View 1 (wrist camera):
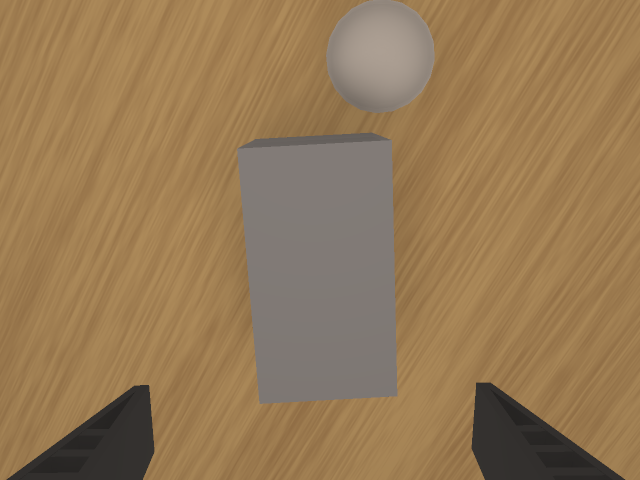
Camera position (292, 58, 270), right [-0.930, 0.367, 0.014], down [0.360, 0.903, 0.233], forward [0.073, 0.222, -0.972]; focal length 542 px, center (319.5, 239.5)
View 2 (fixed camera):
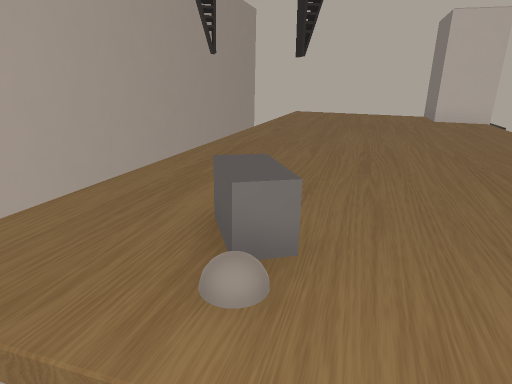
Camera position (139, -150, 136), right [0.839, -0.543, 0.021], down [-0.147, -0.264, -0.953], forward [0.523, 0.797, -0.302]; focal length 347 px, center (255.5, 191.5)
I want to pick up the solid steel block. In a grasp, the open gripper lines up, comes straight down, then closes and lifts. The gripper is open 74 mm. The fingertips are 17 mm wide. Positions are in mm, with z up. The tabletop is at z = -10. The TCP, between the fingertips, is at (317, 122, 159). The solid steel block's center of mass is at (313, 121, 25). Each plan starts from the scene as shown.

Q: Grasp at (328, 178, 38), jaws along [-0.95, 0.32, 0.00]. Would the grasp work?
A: No.

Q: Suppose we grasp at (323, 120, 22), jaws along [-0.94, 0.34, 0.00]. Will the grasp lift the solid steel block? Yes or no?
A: No

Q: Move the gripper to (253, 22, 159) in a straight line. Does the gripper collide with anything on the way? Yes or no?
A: No

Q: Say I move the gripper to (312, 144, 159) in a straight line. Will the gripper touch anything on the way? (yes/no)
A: no
